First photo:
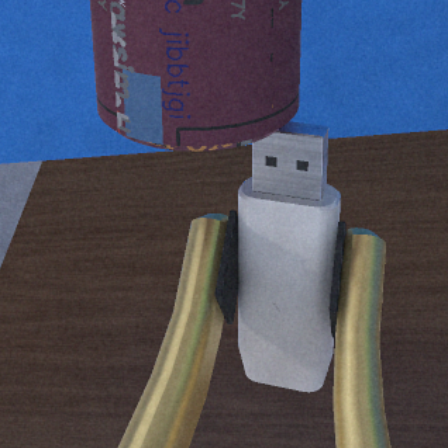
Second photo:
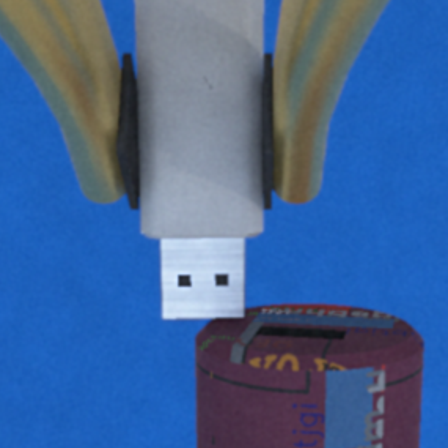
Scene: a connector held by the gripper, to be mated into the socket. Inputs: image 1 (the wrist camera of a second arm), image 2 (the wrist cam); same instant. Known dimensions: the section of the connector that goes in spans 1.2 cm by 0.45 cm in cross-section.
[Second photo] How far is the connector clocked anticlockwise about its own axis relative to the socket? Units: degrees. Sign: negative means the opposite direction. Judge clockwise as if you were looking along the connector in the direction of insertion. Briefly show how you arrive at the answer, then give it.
Across its leading end, its midline runs from [161, 316] to [243, 314]
Matched to the socket, that would run from [163, 313] to [243, 317]
So it's rolled about 16° anticlockwise
=> 16
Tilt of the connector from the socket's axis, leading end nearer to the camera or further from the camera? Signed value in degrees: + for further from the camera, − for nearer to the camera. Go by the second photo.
0
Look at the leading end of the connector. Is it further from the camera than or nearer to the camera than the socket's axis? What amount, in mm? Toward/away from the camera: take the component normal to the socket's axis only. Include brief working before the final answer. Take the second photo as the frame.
The second photo: leading end at [203, 315], socket at [301, 332]
The first photo: leading end at [290, 126], socket at [201, 119]
Let g be the gap along the axis, d the offset away from the second photo's camera, and s the offset to the right in the second photo
s ≈ -14.2 mm
In the second photo it looks 2.3 mm out along the axis: 0.97 g + 0.25 d + 0.01 s = 2.3
In the first photo it looks 1.5 mm out along the axis: 0.91 g - 0.41 d - 0.1 s = 1.5
Solving: g = 1.6 mm, d = 3.4 mm
=> 3.4 mm further
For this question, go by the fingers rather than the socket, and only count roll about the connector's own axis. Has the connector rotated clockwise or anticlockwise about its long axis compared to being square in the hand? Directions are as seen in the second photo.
anticlockwise
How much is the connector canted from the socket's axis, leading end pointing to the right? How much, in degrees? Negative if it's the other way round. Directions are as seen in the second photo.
0
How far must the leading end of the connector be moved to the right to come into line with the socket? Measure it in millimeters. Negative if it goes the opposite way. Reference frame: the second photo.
14.2
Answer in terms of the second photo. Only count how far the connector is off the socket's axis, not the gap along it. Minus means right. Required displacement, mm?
-14.2 mm
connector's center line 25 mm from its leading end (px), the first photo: [287, 255]
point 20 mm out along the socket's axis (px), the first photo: [203, 225]
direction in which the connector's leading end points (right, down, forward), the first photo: [0.00, -0.93, -0.37]
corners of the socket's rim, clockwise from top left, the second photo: [261, 326], [347, 330], [343, 339], [254, 335]
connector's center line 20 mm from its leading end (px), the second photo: [201, 177]
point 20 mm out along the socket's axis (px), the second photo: [303, 192]
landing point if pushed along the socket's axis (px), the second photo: [203, 326]
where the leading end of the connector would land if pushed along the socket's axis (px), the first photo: [290, 117]
